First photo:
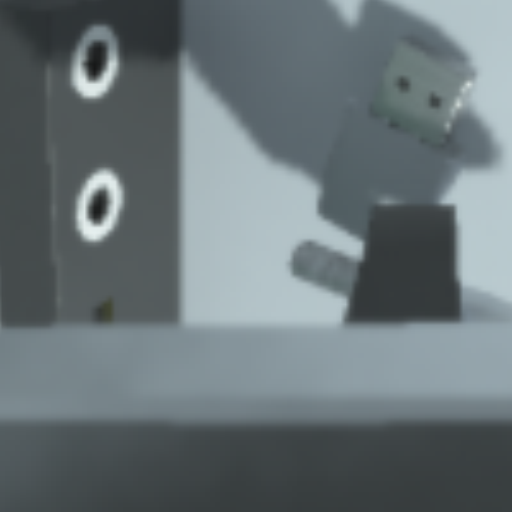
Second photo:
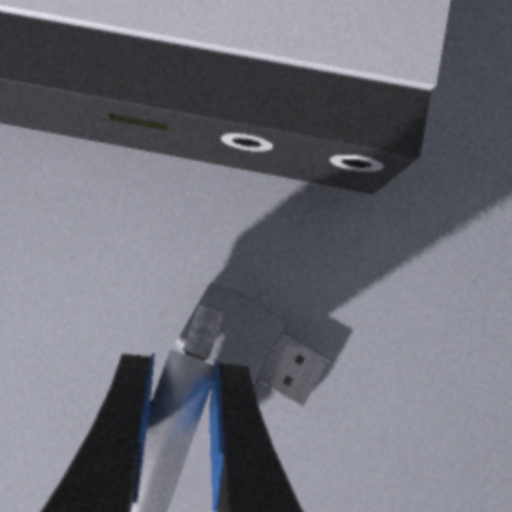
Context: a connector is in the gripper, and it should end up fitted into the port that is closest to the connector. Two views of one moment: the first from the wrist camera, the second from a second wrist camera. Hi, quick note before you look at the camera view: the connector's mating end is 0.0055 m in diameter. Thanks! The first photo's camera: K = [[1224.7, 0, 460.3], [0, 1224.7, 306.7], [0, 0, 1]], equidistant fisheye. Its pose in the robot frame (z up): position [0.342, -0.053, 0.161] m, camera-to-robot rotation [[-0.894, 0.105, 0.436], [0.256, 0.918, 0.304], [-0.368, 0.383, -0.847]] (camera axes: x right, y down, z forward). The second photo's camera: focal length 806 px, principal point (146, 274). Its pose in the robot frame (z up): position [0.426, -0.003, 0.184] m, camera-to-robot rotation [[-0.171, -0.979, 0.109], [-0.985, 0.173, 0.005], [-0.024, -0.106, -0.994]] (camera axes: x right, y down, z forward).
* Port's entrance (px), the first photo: (99, 205)
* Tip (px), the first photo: (297, 256)
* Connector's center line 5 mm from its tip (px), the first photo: (328, 269)
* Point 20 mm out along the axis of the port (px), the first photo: (210, 233)
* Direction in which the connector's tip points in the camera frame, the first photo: [-0.90, -0.37, 0.23]
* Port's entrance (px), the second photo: (246, 142)
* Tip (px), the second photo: (212, 306)
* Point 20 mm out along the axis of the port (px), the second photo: (228, 238)
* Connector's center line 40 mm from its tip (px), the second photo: (144, 498)
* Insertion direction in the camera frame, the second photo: [0.20, -0.98, 0.10]
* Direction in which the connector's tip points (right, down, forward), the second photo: [0.34, -0.93, 0.09]
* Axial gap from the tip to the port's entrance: 34 mm
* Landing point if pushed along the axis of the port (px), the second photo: (244, 142)
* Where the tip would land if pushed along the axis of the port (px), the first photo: (100, 207)

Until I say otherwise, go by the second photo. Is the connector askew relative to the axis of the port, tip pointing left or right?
Right

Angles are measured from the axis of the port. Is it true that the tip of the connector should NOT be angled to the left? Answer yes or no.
no

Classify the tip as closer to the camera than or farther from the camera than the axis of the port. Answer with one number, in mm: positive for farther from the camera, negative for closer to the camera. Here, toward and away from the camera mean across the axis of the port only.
0

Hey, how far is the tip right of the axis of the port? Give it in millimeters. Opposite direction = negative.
0
